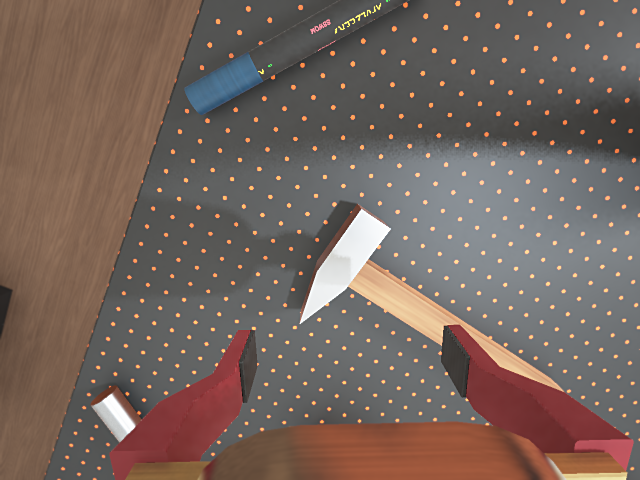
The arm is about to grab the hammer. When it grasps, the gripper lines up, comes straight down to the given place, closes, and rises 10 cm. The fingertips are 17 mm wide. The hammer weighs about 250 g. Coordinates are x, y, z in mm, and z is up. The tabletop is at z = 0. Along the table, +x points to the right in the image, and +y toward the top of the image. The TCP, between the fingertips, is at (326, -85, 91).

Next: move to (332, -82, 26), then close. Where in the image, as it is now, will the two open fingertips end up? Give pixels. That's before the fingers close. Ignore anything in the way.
(287, 280) and (414, 277)

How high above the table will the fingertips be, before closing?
26 mm

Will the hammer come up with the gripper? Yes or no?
No

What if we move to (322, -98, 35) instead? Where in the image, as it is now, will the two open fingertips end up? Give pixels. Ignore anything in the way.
(268, 311) and (399, 307)

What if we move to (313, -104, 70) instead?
(238, 356) and (394, 352)

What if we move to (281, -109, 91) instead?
(152, 398) and (329, 394)

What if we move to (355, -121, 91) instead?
(327, 420) and (501, 416)
